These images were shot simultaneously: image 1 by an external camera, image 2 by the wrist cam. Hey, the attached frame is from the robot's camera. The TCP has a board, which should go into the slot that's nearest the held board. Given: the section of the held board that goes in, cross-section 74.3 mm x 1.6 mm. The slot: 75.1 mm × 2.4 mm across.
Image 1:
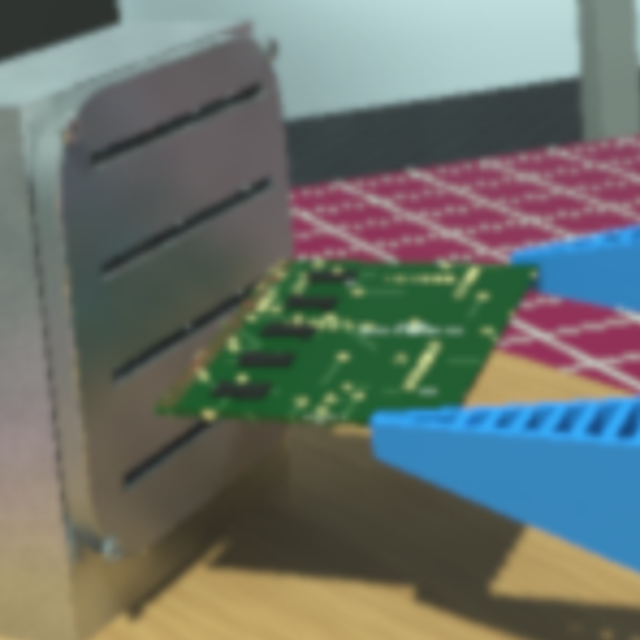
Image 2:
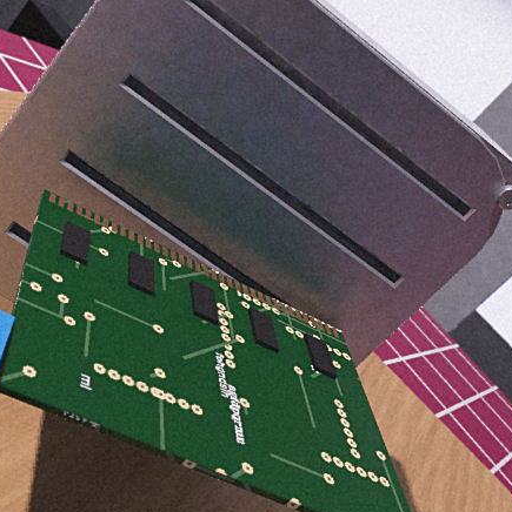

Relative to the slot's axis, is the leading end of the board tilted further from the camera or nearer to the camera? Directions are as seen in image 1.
nearer
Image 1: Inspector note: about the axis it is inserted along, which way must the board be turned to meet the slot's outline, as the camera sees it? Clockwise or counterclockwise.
clockwise
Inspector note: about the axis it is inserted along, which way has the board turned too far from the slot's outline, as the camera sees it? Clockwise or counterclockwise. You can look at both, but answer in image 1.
counterclockwise
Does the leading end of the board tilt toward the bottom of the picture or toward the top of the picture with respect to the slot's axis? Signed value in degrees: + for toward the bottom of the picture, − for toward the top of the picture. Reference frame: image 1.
2
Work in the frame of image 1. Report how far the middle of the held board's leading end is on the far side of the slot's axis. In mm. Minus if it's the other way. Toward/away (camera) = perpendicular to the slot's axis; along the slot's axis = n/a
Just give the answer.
-0.6
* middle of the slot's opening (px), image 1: (203, 323)
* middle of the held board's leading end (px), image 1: (221, 331)
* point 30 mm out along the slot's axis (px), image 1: (336, 331)
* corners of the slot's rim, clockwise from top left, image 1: (115, 371), (277, 271), (278, 281), (117, 383)
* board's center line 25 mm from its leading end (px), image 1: (337, 335)
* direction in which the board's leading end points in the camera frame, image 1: [-0.89, 0.02, 0.45]
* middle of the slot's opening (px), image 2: (206, 254)
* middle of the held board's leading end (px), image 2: (199, 266)
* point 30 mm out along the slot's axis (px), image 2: (208, 334)
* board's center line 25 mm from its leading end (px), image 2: (209, 339)
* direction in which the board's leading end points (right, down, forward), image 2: [-0.05, -0.43, 0.90]
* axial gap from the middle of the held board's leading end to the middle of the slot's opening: 4.6 mm
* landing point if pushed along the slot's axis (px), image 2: (199, 256)
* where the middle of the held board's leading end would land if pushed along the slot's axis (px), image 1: (201, 329)
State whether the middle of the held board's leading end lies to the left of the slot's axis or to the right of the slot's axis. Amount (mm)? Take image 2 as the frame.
1.5 mm left
